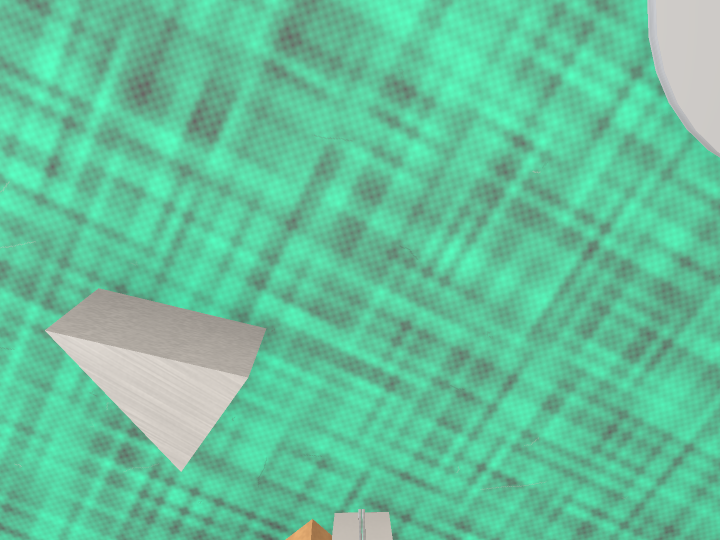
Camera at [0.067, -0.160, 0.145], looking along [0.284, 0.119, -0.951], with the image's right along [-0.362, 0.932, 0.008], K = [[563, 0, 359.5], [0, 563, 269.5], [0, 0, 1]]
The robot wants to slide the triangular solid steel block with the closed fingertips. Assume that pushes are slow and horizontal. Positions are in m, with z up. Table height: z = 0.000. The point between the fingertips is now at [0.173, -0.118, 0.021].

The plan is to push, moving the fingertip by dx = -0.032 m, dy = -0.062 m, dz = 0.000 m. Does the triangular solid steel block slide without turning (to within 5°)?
No

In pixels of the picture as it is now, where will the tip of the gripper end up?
[169, 354]

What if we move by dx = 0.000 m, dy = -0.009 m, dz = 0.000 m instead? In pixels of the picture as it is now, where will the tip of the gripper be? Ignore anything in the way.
[329, 516]

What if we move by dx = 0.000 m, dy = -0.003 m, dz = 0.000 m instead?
[352, 524]
